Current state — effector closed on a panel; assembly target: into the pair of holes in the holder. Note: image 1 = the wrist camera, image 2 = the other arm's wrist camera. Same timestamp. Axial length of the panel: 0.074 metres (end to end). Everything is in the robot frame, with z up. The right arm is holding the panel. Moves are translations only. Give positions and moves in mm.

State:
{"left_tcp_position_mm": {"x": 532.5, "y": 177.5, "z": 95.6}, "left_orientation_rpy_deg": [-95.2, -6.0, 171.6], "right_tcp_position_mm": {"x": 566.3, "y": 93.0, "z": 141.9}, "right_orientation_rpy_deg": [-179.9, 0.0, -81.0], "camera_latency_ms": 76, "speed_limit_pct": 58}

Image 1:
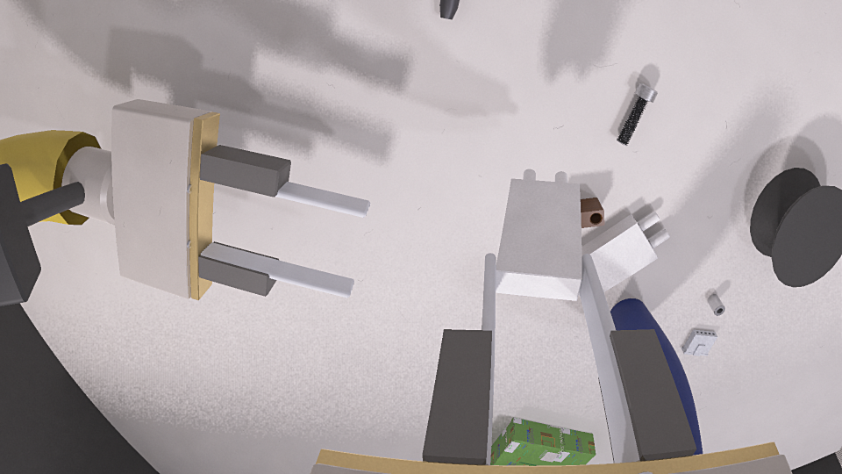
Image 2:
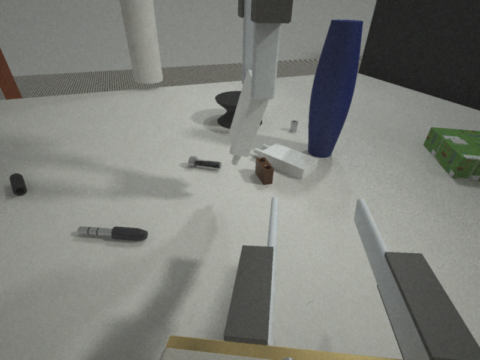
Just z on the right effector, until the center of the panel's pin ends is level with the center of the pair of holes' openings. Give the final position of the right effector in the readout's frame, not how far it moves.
{"x": 566.3, "y": 93.0, "z": 117.7}
